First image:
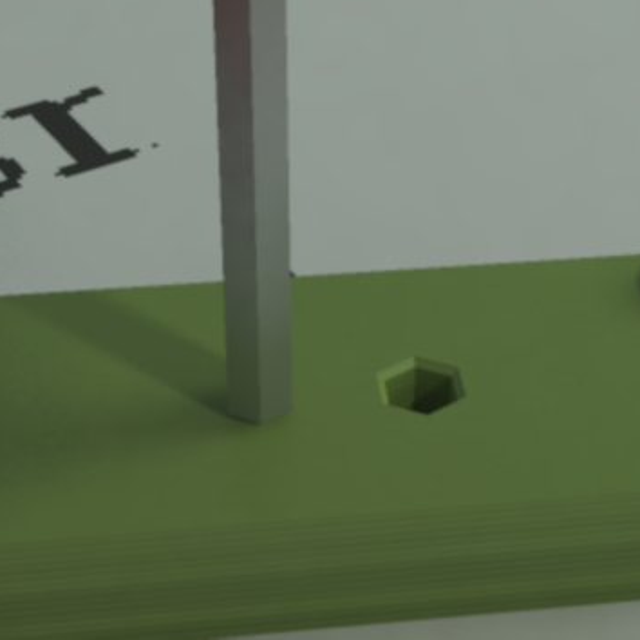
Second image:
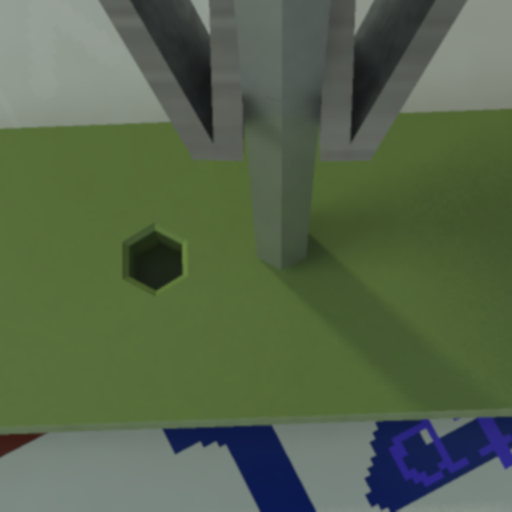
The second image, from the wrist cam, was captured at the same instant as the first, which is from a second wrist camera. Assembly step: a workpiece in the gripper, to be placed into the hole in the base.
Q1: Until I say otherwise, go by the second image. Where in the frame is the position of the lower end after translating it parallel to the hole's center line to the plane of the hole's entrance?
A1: (281, 243)
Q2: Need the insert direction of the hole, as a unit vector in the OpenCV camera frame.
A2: [0.02, 0.26, 0.97]
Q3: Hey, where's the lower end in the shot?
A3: (281, 243)
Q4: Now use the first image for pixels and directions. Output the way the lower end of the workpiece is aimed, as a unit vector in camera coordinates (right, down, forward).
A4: [-0.02, 0.86, 0.51]
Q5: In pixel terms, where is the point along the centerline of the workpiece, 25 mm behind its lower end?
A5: (251, 83)
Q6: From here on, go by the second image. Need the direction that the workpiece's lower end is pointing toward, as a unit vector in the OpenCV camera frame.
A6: [0.03, 0.26, 0.97]
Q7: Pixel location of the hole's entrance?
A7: (155, 259)
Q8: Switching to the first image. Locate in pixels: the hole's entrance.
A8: (420, 384)
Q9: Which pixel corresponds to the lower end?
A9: (259, 403)
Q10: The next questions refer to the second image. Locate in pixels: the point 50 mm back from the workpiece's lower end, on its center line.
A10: (282, 61)
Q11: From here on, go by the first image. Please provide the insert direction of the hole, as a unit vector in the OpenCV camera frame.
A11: [-0.02, 0.86, 0.51]
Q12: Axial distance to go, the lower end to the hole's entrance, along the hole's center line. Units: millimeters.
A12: 0.2 mm
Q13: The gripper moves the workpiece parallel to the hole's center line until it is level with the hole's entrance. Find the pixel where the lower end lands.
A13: (259, 405)
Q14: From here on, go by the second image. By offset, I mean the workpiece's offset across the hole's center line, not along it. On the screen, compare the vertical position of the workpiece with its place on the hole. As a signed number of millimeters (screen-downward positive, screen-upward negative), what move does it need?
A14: +1.4 mm
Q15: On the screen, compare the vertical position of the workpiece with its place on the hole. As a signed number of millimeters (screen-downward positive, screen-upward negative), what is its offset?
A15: -1.4 mm
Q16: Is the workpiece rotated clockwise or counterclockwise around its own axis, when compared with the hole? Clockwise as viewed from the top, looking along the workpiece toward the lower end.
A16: Clockwise
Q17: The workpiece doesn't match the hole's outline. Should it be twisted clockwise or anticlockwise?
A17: anticlockwise
